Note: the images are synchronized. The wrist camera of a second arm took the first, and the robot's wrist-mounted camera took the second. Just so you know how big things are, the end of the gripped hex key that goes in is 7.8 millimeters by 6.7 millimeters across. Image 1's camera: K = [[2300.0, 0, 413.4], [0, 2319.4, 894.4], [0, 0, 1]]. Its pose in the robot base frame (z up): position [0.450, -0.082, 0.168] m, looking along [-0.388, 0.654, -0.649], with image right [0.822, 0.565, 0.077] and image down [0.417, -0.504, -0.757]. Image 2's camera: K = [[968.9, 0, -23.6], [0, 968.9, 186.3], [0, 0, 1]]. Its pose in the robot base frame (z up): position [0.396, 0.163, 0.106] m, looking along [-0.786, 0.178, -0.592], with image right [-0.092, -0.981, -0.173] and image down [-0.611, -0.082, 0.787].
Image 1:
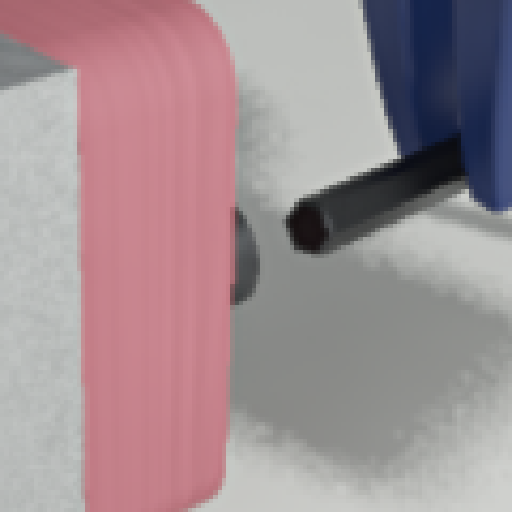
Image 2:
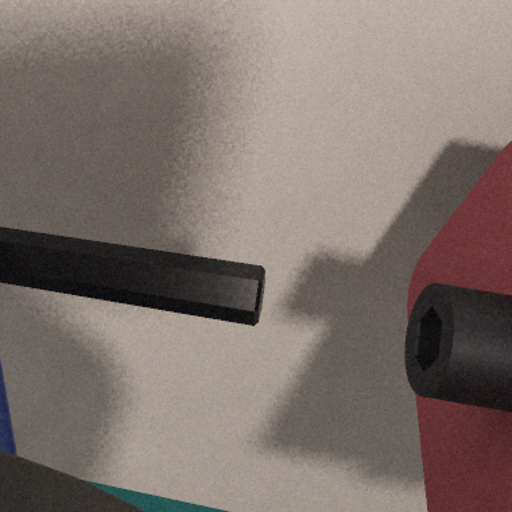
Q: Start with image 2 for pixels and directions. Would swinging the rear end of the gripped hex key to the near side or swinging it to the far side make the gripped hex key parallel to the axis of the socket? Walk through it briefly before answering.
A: If it were straight, the gripped hex key would be seen about 77° from end-on
It's seen about 93° from end-on
Its rear end leans 93 - 77 = 16° to the far side, so its tip points to the near side
Answer: near side
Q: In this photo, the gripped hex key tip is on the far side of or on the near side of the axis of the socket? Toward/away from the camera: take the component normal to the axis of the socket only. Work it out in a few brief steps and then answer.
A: Image 2: tip at (261, 296), socket at (428, 339)
Image 1: tip at (307, 228), socket at (220, 248)
Let g be the gap along the axis, d the offset away from image 2's camera, and s the offset downward in image 2
s ≈ -1.7 mm
In image 2 it looks 19.6 mm out along the axis: 0.93 g + 0.37 d = 19.6
In image 1 it looks 11.5 mm out along the axis: 0.77 g - 0.63 d + 0.01 s = 11.5
Solving: g = 19.1 mm, d = 5.0 mm
Answer: far side
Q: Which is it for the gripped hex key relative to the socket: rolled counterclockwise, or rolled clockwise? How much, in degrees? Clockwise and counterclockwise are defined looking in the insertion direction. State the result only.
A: clockwise, 4°
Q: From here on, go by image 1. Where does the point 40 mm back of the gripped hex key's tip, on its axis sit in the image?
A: (443, 170)
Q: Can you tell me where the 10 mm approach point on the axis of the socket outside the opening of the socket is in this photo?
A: (277, 226)
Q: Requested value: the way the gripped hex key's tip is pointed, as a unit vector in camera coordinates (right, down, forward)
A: [-0.45, 0.43, -0.78]
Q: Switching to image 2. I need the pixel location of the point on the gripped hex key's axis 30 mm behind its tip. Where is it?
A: (39, 260)
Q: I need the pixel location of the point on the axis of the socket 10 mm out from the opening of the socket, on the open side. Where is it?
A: (344, 324)
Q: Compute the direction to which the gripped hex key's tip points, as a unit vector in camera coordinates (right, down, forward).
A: [0.93, 0.13, -0.35]
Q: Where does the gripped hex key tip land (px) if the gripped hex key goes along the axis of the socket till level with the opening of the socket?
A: (413, 322)
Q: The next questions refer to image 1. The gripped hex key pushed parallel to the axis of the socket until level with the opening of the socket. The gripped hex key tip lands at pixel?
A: (200, 270)
